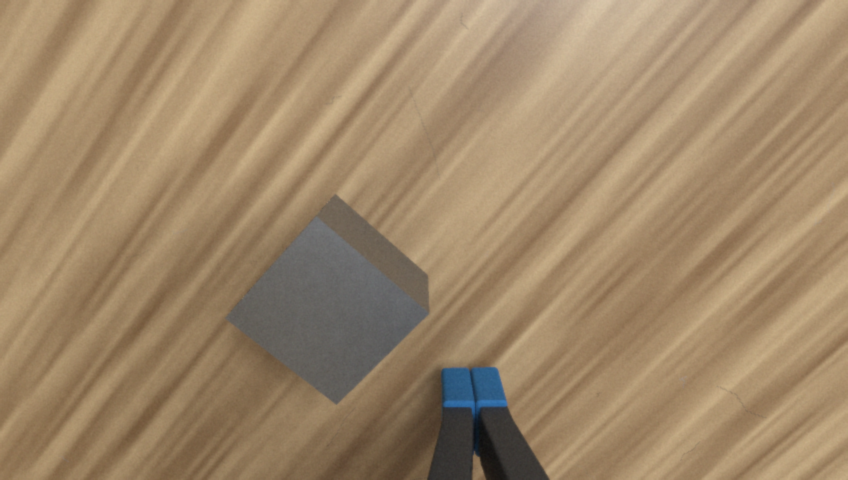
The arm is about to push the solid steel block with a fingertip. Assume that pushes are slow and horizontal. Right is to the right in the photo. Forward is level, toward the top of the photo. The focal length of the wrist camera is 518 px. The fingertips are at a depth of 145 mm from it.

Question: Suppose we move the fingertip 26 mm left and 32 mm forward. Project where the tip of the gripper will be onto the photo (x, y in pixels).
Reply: (374, 287)

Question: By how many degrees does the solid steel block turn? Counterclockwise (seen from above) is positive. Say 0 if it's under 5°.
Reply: 23
